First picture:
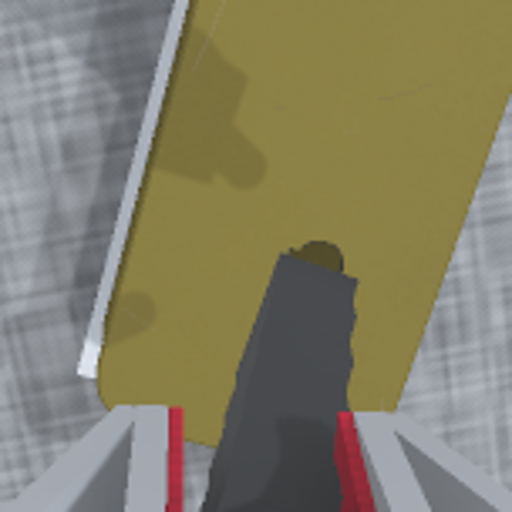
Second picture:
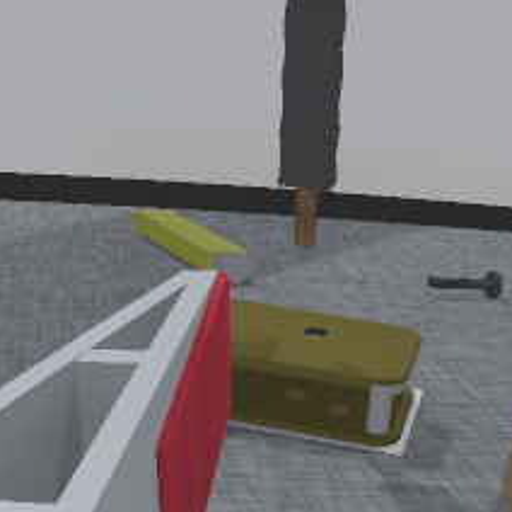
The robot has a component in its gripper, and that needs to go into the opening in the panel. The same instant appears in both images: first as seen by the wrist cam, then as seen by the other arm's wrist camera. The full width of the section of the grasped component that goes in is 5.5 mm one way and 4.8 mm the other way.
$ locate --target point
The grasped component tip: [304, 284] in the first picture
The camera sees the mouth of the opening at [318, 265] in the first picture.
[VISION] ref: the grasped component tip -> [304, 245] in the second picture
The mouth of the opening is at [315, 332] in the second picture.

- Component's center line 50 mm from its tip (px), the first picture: [271, 463]
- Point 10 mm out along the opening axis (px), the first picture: [324, 293]
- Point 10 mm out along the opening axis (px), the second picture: [319, 292]
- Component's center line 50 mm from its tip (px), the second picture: [314, 31]
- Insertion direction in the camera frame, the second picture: [-0.10, 0.92, 0.38]
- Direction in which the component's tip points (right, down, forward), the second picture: [-0.05, 0.87, 0.48]
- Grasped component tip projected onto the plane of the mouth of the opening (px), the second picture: [295, 335]
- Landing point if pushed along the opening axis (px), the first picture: [292, 222]

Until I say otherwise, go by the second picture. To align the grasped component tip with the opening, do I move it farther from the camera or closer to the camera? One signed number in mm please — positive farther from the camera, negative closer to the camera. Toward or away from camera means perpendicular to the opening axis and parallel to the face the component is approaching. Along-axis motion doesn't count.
3.4

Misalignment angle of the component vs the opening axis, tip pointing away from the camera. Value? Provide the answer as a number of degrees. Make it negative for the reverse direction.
6.4

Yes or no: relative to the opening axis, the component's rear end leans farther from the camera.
No

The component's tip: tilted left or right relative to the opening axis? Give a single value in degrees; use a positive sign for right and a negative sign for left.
2.6

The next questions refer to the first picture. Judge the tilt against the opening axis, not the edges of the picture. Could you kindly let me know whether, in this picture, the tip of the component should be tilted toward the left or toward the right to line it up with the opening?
The tip should be tilted toward the left.

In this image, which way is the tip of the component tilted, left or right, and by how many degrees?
Right, 5.2 degrees
